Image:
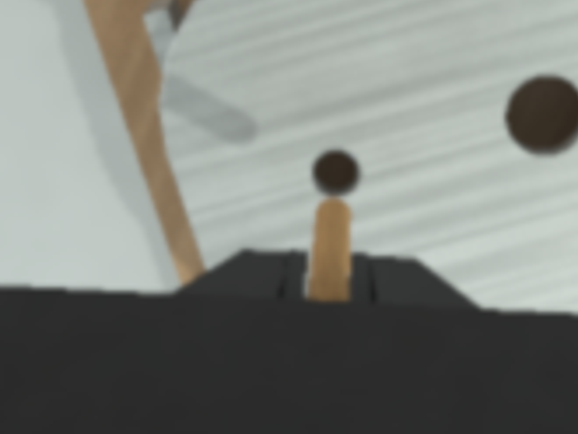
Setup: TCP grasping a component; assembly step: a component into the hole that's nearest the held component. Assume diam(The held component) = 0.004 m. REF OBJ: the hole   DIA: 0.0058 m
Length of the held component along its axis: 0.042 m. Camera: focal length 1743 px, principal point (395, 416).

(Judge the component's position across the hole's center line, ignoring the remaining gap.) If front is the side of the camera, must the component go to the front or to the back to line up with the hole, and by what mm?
To the front, 0.7 mm.
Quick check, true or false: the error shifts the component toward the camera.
False
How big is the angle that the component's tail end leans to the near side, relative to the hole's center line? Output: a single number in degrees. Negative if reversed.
0
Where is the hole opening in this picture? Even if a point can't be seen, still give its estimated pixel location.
(336, 174)
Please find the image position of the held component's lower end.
(333, 214)
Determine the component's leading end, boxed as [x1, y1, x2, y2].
[315, 197, 351, 231]
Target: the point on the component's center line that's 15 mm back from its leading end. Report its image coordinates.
(330, 255)
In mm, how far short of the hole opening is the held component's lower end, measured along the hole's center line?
14.5 mm
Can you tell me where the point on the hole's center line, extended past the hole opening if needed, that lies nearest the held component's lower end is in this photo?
(333, 208)
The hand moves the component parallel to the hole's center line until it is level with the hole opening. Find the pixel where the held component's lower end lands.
(335, 179)
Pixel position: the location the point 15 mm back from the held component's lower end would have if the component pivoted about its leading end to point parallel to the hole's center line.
(330, 255)
